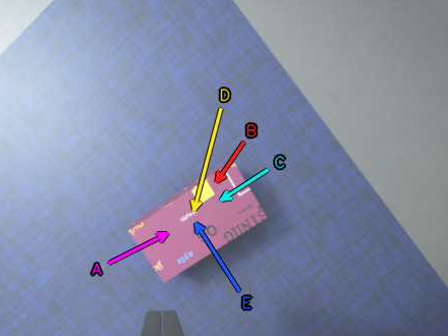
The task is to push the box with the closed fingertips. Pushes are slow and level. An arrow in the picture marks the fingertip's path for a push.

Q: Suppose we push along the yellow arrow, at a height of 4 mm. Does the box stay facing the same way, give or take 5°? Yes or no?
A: No
